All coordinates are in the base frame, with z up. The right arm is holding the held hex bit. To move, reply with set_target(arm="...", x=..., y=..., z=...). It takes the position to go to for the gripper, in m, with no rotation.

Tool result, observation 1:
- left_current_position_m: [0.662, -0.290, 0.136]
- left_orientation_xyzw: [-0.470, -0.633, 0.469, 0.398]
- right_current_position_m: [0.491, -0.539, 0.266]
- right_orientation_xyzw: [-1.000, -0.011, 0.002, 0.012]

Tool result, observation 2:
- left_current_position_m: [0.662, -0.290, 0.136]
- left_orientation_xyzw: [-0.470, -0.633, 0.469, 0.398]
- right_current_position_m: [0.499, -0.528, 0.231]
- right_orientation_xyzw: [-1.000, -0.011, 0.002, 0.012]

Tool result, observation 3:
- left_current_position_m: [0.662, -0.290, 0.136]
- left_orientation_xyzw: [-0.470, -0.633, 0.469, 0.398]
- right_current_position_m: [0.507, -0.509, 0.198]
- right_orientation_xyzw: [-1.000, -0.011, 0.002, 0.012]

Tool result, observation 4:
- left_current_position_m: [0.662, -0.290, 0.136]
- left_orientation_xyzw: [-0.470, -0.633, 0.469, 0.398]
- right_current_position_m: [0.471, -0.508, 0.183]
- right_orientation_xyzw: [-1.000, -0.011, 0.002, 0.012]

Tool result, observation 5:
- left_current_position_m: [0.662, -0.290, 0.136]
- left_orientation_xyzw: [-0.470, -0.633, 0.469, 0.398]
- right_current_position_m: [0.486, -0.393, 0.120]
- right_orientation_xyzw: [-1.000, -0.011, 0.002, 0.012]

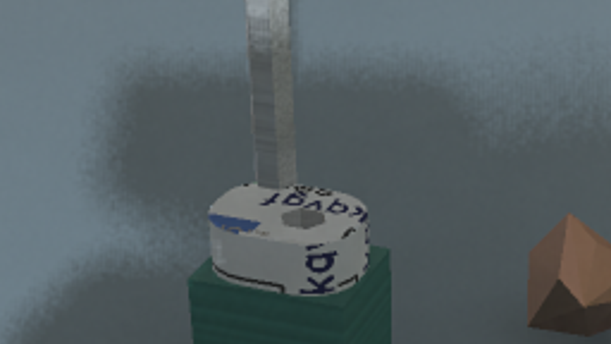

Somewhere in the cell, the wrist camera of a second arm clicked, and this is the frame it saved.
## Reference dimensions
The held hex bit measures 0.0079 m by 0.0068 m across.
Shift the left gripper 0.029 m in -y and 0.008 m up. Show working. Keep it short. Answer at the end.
Now at [0.662, -0.290, 0.136]
Move by [0.000, -0.029, 0.008]
x: 0.662 + 0.000 = 0.662
y: -0.290 - 0.029 = -0.319
z: 0.136 + 0.008 = 0.144
=> set_target(arm="left", x=0.662, y=-0.319, z=0.144)
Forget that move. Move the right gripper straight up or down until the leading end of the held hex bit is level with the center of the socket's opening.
set_target(arm="right", x=0.486, y=-0.393, z=0.113)
